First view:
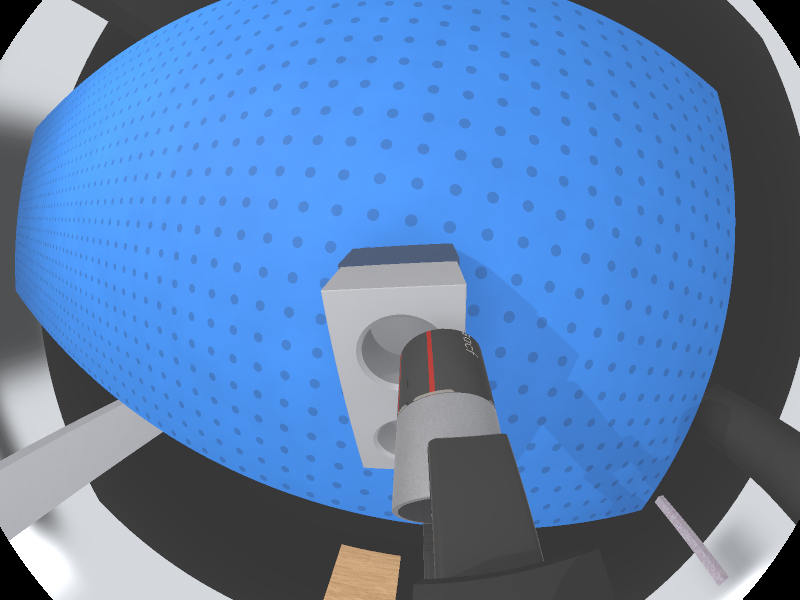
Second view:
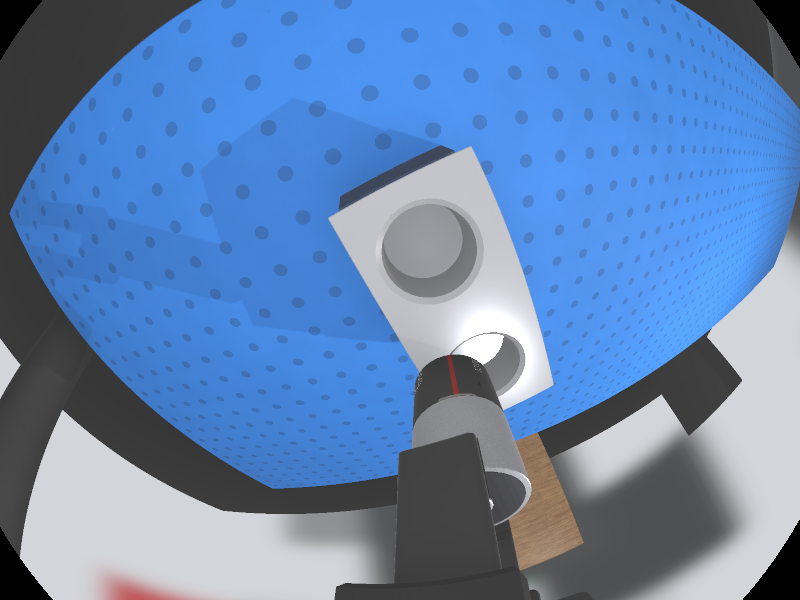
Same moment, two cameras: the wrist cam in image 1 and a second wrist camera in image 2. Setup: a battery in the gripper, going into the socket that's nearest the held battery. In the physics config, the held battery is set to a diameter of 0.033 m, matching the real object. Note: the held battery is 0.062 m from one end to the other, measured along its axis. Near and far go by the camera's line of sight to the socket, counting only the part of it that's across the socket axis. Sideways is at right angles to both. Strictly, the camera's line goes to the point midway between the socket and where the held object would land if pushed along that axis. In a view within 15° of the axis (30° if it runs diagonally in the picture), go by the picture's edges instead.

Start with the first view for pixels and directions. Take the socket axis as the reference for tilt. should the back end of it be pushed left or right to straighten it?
left

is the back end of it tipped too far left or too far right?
right

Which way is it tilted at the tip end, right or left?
left

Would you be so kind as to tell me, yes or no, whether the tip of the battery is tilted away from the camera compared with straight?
No

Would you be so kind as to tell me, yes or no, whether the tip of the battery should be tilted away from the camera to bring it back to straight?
Yes

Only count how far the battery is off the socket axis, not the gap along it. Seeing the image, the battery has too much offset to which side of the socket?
The right

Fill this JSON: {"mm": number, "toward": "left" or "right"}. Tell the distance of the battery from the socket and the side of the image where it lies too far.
{"mm": 16, "toward": "right"}

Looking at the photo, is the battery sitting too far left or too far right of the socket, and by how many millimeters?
Too far right, 16 mm
